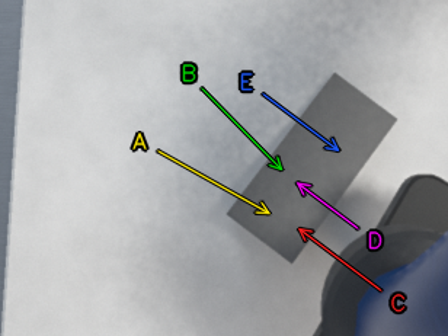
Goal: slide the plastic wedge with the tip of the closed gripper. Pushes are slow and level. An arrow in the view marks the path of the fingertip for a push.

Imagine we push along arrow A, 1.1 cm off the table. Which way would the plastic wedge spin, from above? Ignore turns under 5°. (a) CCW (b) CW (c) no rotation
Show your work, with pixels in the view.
The push goes from (158, 151) to (268, 213).
In the view, it goes mostly right.
The center of mass is at (299, 185).
The push's line passes below the center of mass.
Pushing right, below the center of mass, turns it counterclockwise.
Answer: a
